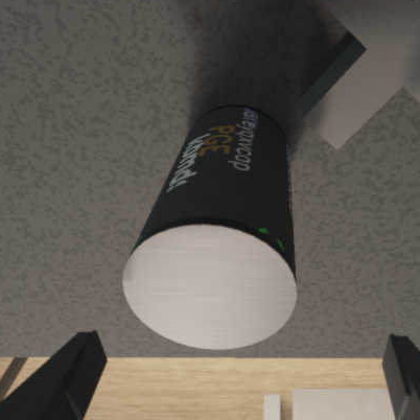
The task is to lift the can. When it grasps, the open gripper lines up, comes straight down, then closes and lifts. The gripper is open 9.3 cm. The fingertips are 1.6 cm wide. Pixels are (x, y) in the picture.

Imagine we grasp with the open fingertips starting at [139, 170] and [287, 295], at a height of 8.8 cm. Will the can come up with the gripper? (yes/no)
yes
